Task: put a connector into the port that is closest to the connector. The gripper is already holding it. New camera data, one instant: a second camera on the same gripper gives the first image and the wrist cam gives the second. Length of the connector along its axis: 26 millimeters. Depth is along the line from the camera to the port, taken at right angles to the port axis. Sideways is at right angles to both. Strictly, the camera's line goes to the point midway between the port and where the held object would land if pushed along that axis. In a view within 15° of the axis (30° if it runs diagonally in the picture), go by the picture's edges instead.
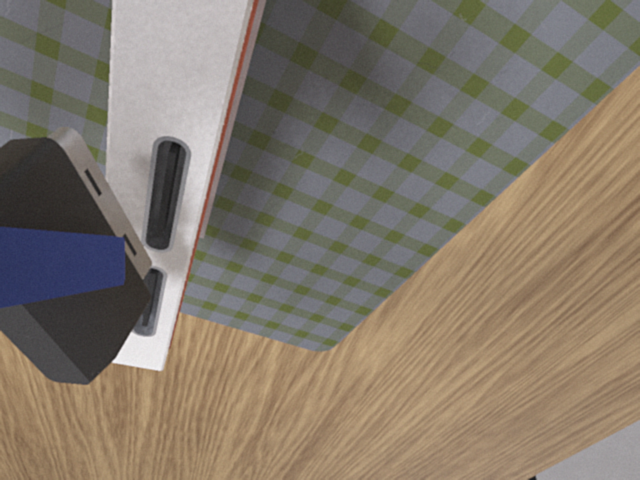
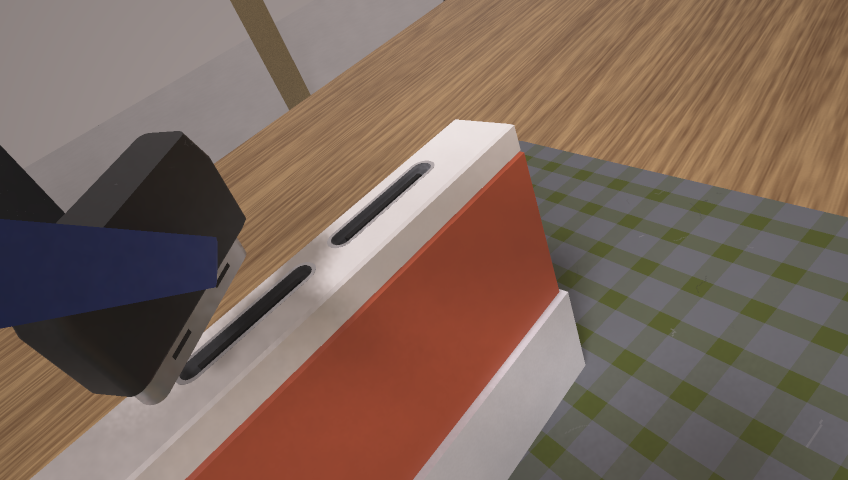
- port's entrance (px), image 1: (164, 201)
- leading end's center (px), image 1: (109, 204)
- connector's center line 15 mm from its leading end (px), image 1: (60, 264)
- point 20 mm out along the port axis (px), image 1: (137, 275)
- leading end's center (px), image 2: (199, 318)
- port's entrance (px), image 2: (249, 318)
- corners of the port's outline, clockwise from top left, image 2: (176, 371), (301, 263), (315, 270), (186, 383)
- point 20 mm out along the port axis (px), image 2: (189, 243)
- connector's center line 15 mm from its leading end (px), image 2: (149, 258)
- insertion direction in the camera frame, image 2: [0.33, 0.75, 0.58]
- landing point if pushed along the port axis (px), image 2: (237, 359)
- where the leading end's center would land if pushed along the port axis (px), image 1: (128, 165)
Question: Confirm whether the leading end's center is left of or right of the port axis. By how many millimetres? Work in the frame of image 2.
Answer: 6.4 mm left
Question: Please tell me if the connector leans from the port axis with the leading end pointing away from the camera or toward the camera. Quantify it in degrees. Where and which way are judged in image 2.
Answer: 10.8° away
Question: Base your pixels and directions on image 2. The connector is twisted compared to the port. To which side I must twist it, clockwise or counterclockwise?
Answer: Clockwise
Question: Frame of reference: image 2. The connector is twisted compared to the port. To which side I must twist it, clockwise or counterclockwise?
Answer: Clockwise
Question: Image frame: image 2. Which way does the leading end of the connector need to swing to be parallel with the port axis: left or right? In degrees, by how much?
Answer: 1.4° right
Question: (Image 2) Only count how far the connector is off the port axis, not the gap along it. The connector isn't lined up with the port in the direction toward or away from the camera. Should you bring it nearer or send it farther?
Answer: Farther
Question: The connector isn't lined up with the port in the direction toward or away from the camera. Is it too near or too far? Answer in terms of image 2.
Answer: Too near
